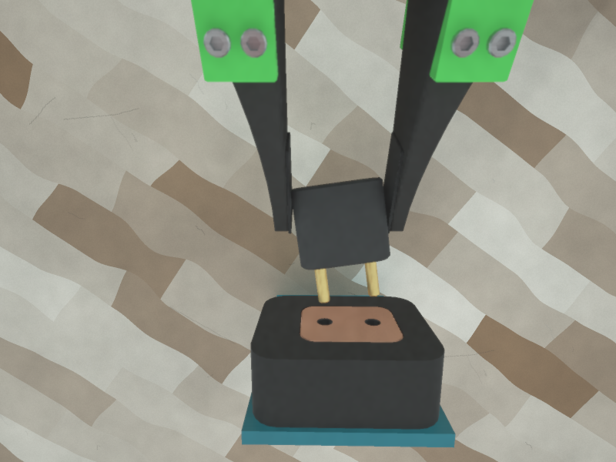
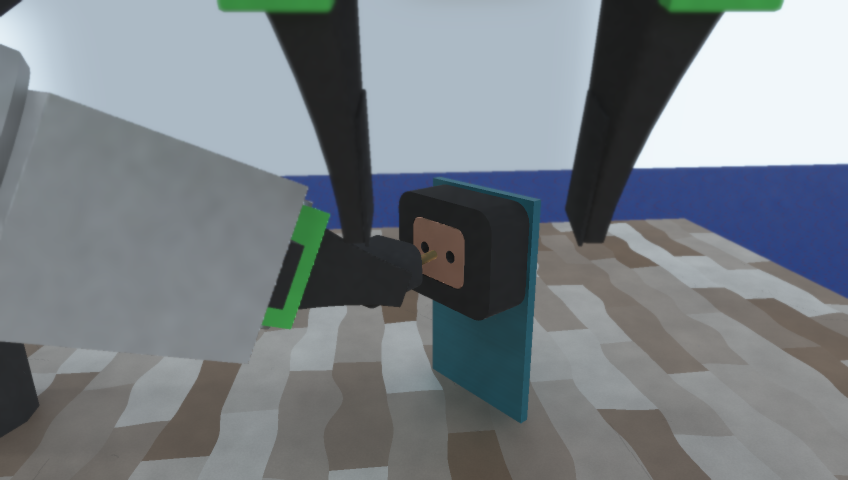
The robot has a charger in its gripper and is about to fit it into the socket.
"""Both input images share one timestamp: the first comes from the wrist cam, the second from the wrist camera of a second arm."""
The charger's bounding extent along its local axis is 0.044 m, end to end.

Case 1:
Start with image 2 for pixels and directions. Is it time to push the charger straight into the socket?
No. Swing the charger's back end 6° up in the image and 6° away from the camera, pivoting on its leading end. Shift the charger 3.2 mm down in the image and 2.0 mm away from the camera. Then slide it straight in.

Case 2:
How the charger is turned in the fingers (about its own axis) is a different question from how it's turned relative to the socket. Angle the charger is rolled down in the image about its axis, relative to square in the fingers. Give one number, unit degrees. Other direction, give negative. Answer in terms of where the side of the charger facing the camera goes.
0
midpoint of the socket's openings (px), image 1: [348, 321]
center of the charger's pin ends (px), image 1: [349, 298]
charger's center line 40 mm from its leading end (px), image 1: [336, 193]
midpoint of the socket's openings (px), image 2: [437, 252]
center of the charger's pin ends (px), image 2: [419, 250]
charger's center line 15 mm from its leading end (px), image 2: [397, 259]
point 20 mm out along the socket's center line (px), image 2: [405, 261]
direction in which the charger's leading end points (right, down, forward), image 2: [0.67, -0.28, 0.69]
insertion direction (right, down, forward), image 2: [0.77, -0.20, 0.61]
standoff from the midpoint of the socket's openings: 11.5 mm
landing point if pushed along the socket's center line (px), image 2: [437, 245]
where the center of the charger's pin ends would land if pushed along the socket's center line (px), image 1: [348, 326]
